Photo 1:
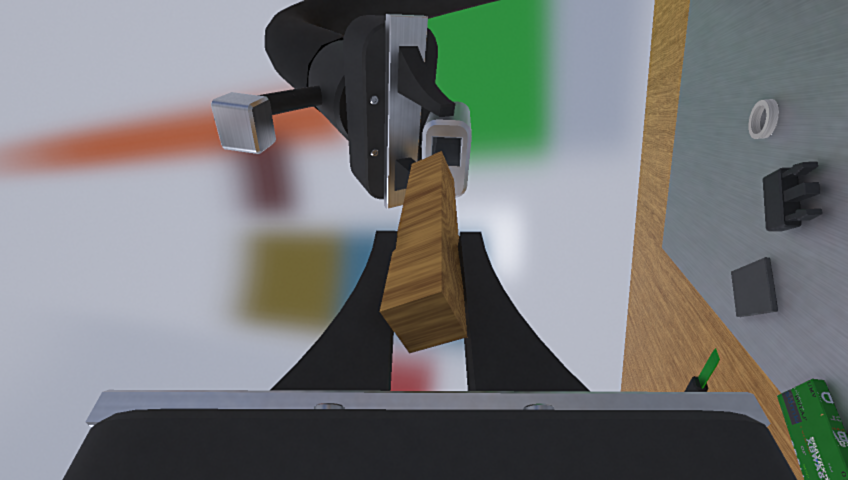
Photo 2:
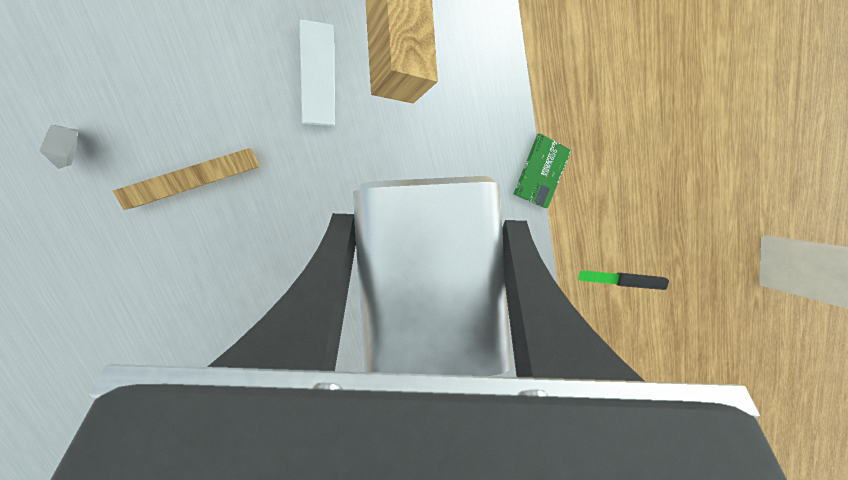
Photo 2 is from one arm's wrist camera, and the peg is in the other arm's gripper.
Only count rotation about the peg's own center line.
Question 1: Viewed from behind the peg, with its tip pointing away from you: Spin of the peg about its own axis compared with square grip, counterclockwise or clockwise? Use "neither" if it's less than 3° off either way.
Counterclockwise

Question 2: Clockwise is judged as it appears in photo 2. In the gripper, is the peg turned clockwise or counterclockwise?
Clockwise

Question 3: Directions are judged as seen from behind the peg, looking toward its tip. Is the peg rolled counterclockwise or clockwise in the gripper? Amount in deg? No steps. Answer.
Counterclockwise, 25.8°

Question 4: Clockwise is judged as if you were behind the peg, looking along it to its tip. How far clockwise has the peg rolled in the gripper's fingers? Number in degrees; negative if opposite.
-25.8
